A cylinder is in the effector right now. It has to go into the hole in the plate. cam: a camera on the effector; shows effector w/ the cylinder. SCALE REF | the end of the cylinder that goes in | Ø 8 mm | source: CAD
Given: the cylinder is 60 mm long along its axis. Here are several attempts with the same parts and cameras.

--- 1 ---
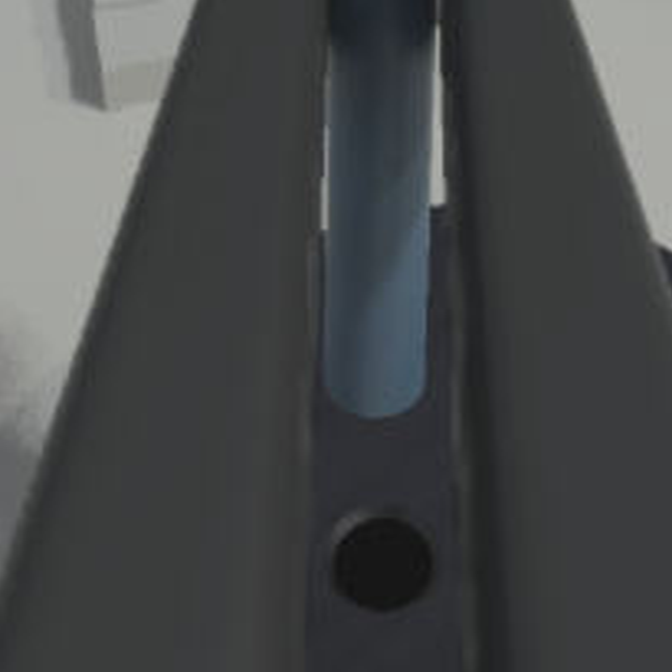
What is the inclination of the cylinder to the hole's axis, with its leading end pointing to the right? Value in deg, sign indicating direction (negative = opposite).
-1
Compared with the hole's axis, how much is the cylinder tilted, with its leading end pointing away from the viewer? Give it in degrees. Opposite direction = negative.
-10
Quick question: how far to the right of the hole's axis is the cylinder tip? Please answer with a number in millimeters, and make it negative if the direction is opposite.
-0.7
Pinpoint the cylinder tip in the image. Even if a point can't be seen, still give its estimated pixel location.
(374, 385)
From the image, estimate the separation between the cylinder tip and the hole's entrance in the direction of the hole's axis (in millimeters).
23.4 mm

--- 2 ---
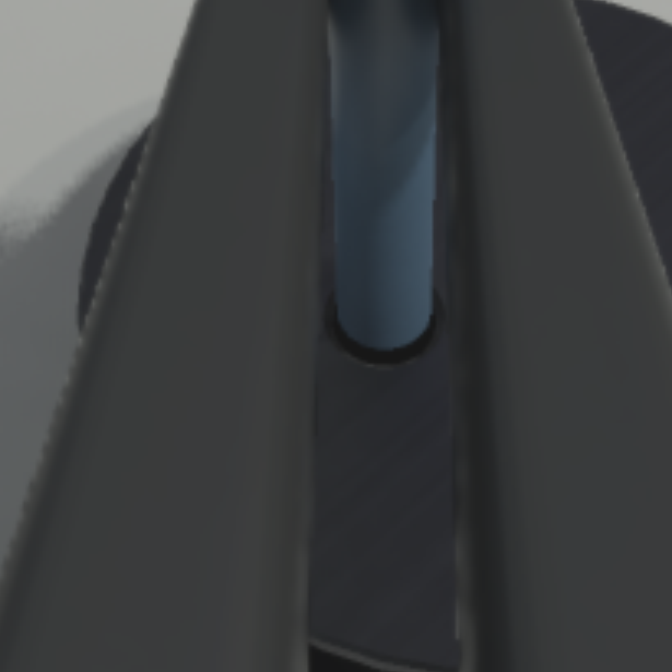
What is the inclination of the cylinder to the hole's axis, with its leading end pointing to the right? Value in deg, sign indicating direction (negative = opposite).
0
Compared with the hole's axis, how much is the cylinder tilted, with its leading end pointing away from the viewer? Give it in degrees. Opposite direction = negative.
0
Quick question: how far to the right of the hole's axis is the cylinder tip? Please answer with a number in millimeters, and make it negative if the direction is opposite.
0.0
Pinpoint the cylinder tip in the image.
(383, 312)
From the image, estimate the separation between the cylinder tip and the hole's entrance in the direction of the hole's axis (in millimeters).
0.7 mm

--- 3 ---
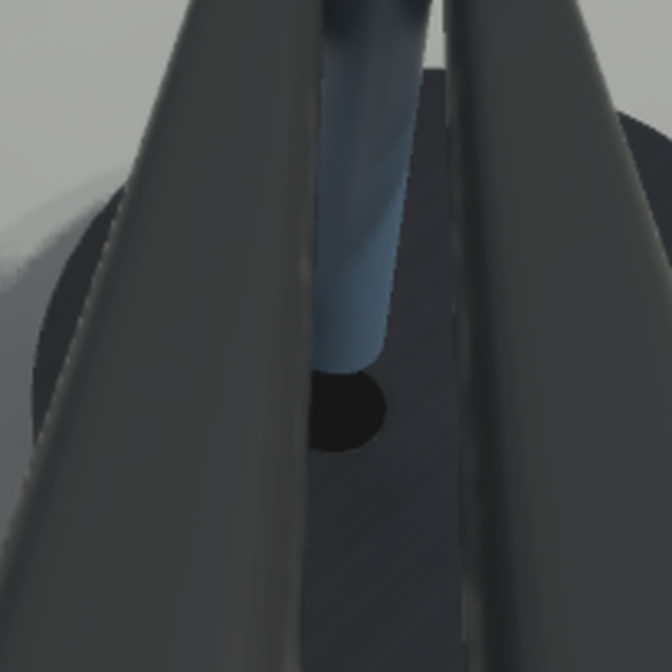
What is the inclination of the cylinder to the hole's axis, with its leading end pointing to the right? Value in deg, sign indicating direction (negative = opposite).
-3
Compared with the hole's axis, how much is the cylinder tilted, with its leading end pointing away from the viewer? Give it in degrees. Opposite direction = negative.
-3
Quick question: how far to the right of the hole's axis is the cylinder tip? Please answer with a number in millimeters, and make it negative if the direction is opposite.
-0.1
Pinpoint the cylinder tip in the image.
(335, 338)
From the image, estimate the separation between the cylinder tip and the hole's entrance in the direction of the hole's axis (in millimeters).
9.1 mm

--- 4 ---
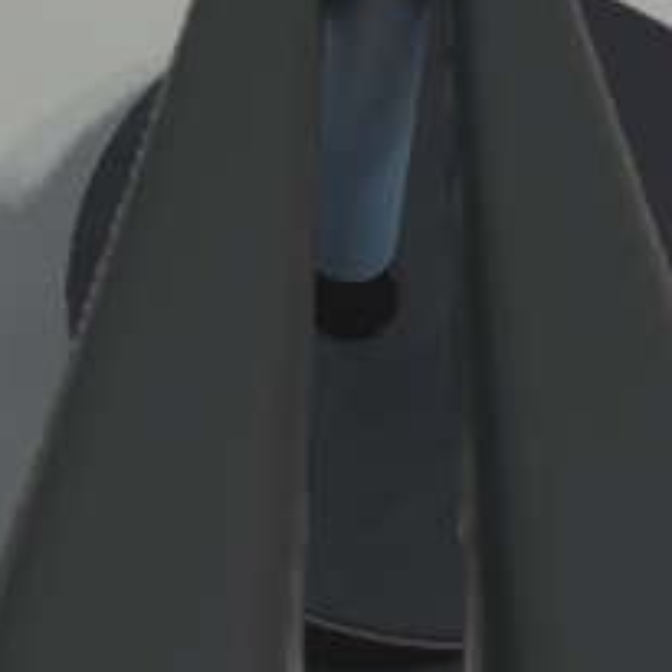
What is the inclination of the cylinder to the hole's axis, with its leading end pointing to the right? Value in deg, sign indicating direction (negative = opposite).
-4
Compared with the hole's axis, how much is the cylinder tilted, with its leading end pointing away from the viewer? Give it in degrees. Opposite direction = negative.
5
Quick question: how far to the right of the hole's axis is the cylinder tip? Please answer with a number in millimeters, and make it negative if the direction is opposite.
0.0
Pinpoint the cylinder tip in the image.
(349, 243)
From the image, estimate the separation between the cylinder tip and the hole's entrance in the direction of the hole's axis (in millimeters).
8.8 mm
